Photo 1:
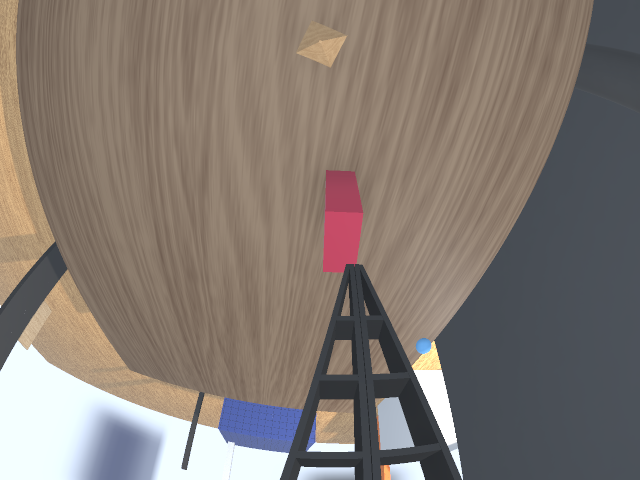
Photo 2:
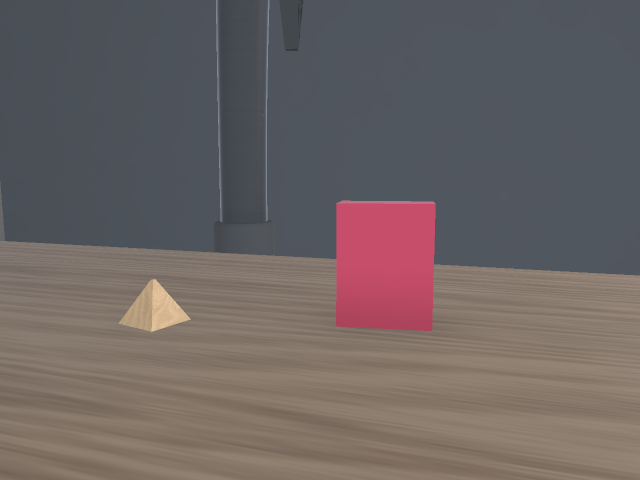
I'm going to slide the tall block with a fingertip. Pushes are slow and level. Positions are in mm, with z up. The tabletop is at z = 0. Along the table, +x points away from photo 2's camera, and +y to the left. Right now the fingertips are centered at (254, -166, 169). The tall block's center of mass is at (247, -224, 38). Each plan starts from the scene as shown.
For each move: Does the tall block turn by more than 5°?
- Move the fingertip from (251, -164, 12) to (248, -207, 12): No.
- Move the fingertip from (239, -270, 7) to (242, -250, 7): No.
